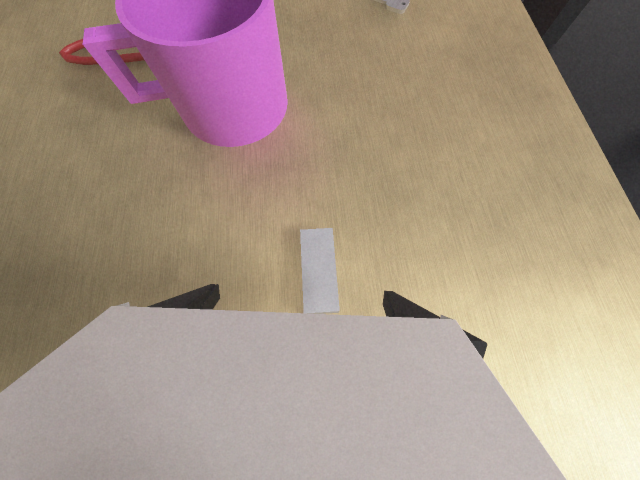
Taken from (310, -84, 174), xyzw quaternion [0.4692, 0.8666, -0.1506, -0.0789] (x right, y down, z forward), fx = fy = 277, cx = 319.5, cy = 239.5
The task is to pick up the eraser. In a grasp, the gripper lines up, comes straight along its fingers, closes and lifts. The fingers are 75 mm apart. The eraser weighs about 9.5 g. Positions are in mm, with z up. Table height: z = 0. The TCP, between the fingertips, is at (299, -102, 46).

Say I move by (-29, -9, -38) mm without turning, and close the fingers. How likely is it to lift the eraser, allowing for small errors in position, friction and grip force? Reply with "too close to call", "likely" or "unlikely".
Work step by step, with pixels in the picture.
Open fingertips: (259, 253) and (379, 258)
Their height above the table: 8 mm
Way in: clear.
The fingers overlap it by 7 mm from their tips.
Width at the pads: 21 mm
Once gripped, the pads press on it about 5° from head-on.
Weight: about 9.5 g
Center of mass: (318, 270)
The pads can hold that.
Answer: likely

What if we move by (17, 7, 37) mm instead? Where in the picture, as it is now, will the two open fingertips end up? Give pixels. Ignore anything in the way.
(161, 330) and (403, 340)

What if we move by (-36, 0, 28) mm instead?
(253, 204) and (442, 210)

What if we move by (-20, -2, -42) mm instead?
(261, 273) and (382, 277)
